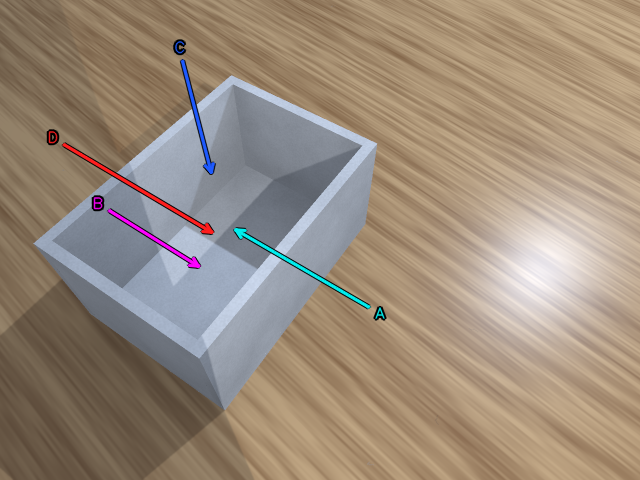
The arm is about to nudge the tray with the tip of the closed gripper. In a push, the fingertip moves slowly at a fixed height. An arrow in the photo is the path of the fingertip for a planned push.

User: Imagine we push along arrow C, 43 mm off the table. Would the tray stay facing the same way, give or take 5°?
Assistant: No
